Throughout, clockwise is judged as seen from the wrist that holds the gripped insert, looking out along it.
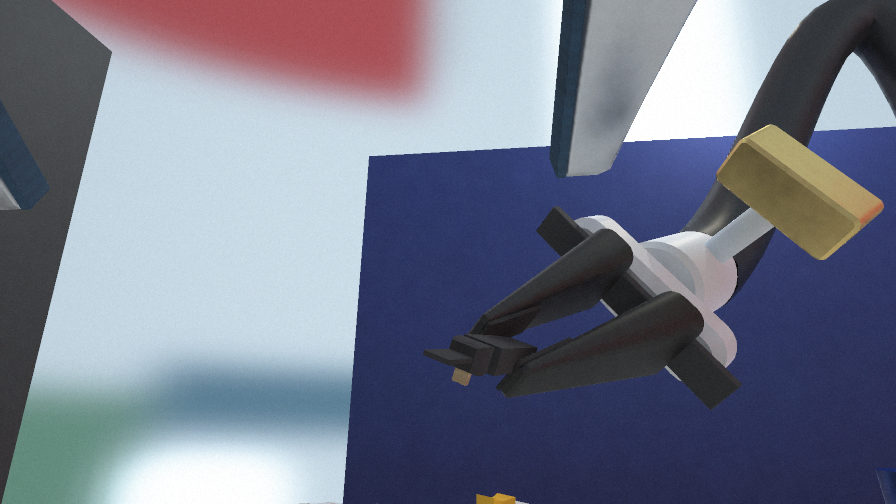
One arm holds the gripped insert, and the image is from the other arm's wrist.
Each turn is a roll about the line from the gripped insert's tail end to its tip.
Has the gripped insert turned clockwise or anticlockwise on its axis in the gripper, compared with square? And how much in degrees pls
28.8 deg clockwise

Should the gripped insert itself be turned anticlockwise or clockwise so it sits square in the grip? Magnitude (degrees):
28.8 deg anticlockwise
